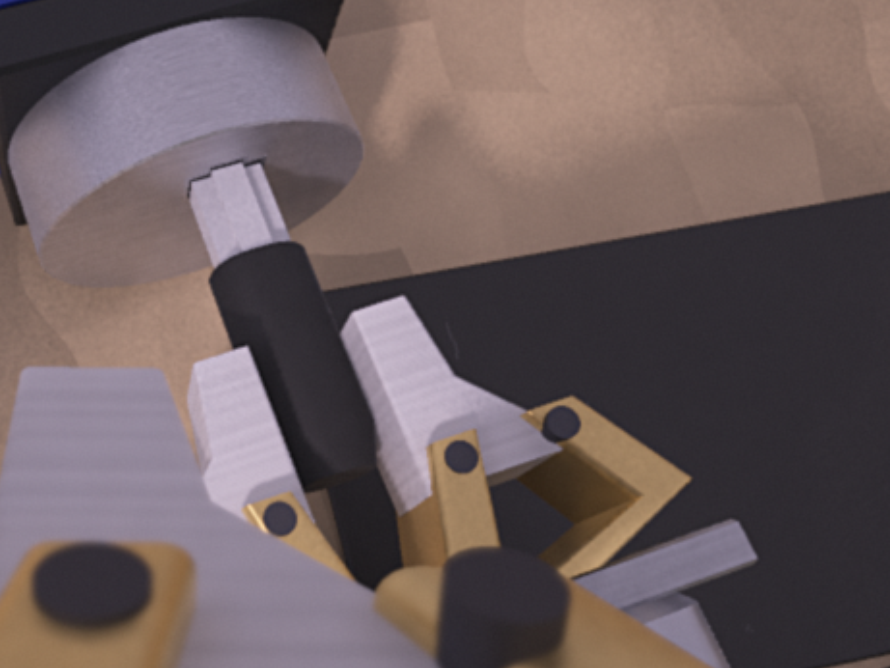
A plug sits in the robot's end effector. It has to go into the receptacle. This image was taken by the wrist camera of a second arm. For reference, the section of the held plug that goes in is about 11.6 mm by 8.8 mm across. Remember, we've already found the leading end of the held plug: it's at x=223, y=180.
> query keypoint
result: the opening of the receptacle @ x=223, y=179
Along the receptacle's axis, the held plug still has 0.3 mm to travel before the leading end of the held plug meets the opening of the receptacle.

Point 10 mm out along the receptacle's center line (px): x=244, y=233
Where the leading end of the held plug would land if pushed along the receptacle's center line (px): x=223, y=179
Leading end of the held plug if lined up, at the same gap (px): x=224, y=180
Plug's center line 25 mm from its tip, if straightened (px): x=279, y=320
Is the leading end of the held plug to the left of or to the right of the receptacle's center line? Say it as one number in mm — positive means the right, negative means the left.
0
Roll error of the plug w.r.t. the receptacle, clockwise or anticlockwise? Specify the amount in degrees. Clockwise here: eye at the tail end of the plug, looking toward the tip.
Anticlockwise, 1.4 degrees
